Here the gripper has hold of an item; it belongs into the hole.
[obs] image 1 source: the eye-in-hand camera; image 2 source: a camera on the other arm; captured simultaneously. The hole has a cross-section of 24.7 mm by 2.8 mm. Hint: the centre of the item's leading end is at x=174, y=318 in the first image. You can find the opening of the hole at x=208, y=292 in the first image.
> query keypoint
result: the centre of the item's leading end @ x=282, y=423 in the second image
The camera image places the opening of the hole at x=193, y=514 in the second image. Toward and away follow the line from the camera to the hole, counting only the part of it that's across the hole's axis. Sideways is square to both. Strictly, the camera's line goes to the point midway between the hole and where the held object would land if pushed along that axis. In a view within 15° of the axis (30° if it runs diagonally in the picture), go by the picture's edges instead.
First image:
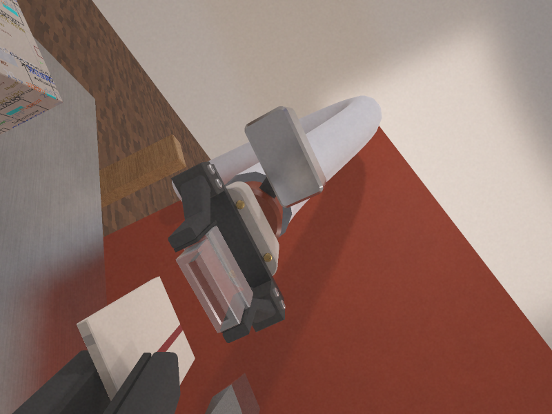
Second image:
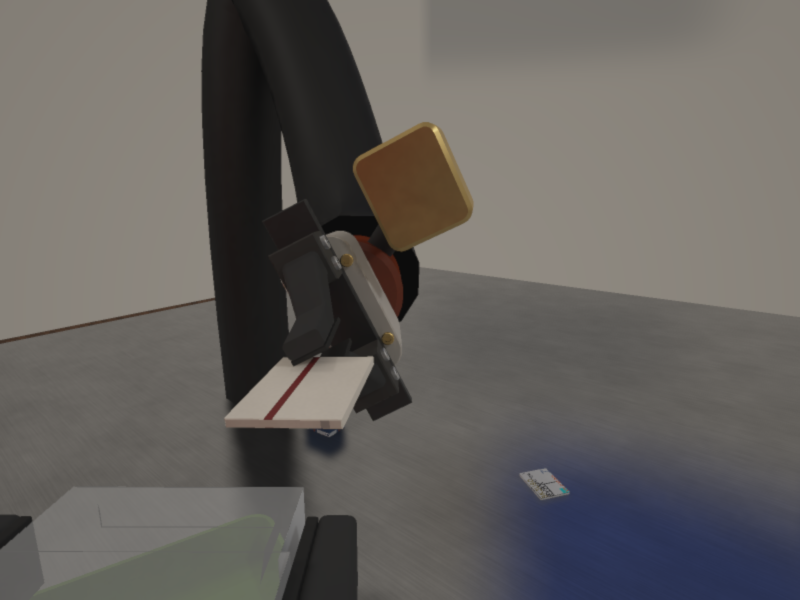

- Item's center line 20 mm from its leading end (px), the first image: x=141, y=353
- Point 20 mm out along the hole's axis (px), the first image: x=191, y=321
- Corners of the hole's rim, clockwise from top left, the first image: x=187, y=264, x=194, y=260, x=227, y=320, x=221, y=323
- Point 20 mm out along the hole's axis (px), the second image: x=241, y=443
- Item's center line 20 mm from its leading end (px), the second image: x=313, y=380
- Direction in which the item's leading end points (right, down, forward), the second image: [-0.13, 0.29, -0.95]
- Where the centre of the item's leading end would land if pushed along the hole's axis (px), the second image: x=232, y=514
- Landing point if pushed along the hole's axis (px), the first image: x=200, y=279
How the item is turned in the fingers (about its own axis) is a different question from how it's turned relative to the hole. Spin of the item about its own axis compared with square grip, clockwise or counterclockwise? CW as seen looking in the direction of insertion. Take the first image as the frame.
Counterclockwise
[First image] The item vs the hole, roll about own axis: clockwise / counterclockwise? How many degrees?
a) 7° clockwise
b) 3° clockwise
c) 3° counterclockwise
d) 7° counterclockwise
b
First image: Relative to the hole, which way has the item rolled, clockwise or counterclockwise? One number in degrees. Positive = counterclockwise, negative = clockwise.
-3
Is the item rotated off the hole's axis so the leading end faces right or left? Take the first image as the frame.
Right
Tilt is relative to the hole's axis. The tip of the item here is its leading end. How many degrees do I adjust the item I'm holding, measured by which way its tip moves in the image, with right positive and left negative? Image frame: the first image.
-4°
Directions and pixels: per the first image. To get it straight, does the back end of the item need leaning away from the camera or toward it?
Away from the camera
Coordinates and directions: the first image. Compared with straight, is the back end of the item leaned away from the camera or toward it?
Toward the camera
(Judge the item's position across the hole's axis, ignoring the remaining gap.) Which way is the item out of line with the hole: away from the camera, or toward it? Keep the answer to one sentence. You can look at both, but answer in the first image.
It is out of line toward the camera.
